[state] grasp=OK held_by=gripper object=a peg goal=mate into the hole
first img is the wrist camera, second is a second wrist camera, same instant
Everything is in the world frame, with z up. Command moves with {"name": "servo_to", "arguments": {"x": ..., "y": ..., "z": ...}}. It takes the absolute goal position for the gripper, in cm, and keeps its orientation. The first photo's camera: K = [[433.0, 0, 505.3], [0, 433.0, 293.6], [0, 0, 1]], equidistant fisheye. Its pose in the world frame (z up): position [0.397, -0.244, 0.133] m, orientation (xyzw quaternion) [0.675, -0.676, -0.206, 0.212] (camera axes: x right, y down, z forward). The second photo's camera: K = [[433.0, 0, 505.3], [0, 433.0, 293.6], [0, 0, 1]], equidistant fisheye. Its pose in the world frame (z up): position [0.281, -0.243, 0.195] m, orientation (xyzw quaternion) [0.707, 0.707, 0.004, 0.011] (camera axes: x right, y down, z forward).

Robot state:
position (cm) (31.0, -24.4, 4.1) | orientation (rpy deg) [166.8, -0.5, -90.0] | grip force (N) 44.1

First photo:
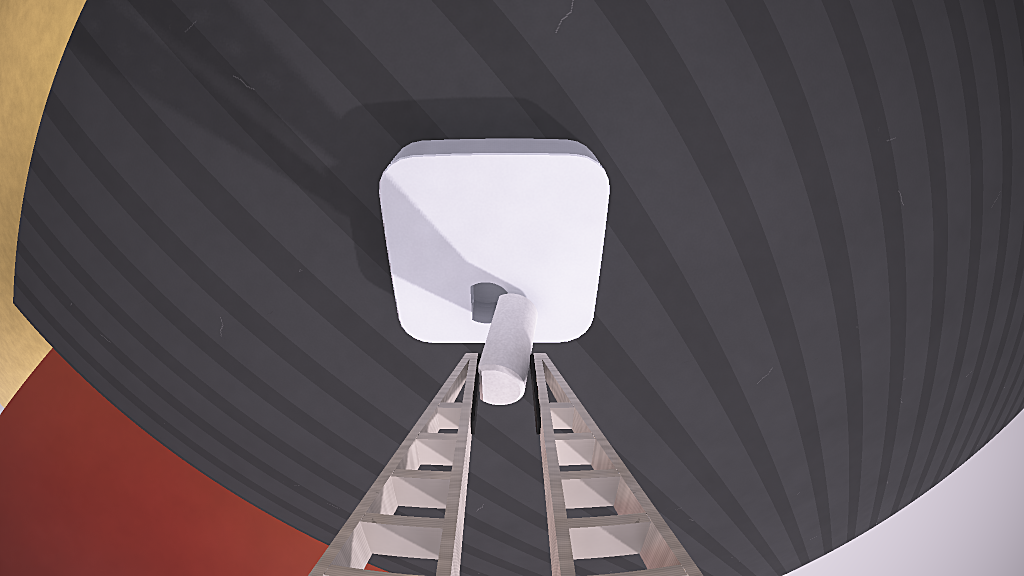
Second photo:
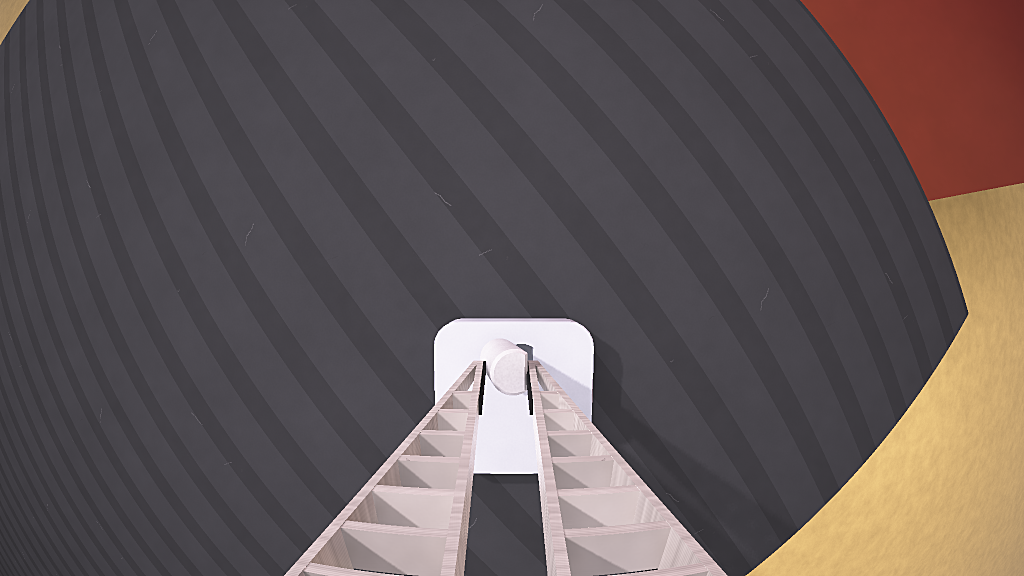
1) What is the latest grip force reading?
44.1 N
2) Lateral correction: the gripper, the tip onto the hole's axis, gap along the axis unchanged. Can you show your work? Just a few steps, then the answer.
Now at (31.0, -24.4, 4.1)
Move by (0.3, 0.9, 0.0)
x: 31.0 + 0.3 = 31.3
y: -24.4 + 0.9 = -23.5
z: 4.1 + 0.0 = 4.1
=> {"name": "servo_to", "arguments": {"x": 31.3, "y": -23.5, "z": 4.1}}
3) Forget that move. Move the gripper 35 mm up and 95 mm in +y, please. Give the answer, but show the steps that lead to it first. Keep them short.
Now at (31.0, -24.4, 4.1)
Move by (0.0, 9.5, 3.5)
x: 31.0 + 0.0 = 31.0
y: -24.4 + 9.5 = -14.9
z: 4.1 + 3.5 = 7.6
=> {"name": "servo_to", "arguments": {"x": 31.0, "y": -14.9, "z": 7.6}}
